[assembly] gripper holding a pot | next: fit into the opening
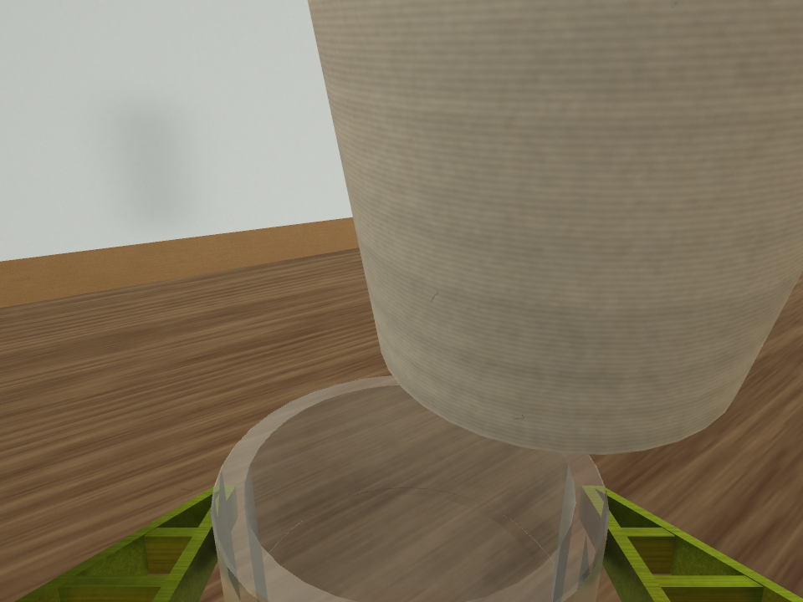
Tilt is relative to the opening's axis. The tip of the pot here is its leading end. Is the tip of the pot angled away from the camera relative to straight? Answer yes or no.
yes

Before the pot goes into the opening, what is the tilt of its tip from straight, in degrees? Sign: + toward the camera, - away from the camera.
-9.4°

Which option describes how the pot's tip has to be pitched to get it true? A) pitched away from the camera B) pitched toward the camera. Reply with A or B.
B

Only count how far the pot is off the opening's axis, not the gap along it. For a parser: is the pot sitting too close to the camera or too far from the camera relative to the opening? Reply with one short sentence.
It is too close to the camera.

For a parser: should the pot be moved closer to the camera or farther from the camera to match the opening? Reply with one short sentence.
It should be moved farther from the camera.

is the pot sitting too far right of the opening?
yes

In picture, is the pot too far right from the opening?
Yes
